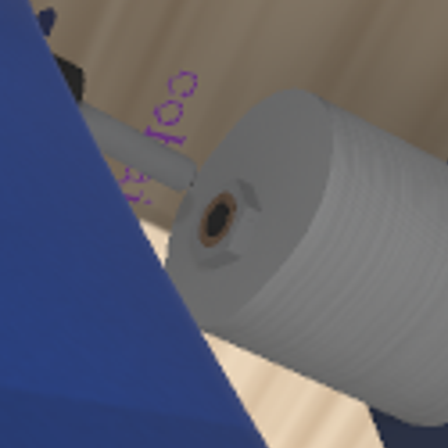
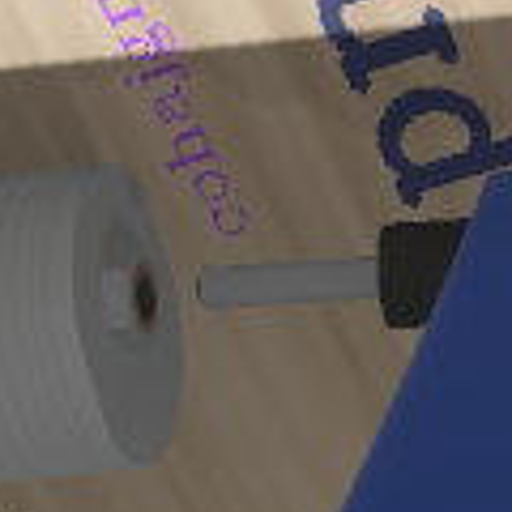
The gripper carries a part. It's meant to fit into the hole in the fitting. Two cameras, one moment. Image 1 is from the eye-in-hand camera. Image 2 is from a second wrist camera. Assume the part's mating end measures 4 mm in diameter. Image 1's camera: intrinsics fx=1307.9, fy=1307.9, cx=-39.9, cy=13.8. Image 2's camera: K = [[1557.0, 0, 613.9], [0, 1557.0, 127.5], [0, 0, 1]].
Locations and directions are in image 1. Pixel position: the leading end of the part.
(189, 177)

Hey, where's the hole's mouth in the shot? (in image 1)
(217, 219)

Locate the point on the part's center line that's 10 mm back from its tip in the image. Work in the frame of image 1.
(117, 139)

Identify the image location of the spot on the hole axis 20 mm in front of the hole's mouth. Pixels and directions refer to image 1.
(65, 147)

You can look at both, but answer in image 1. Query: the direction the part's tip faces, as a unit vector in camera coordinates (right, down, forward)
[0.84, 0.45, 0.30]

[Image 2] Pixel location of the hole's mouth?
(144, 296)

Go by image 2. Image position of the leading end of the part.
(201, 288)

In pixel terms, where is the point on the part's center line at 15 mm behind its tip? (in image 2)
(356, 278)

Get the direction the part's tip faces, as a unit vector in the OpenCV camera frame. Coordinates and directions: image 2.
[-1.00, 0.07, 0.04]

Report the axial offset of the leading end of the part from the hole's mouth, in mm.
4

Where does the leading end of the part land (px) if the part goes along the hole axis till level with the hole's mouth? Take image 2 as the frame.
(157, 293)

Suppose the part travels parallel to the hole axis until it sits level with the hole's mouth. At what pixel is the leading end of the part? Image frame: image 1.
(219, 192)

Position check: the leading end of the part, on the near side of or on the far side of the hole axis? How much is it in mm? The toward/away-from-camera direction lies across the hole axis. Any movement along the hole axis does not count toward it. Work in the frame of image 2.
3 mm to the far side

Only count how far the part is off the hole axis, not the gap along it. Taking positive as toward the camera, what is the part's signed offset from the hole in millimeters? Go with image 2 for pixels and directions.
-3 mm

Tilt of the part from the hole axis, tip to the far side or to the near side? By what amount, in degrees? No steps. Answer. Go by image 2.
1° to the near side

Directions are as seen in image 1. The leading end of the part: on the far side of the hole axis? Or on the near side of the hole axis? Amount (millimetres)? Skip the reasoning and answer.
2 mm to the far side

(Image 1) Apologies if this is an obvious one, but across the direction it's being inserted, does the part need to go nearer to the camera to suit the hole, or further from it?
nearer

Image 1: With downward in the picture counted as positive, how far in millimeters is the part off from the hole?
-3 mm
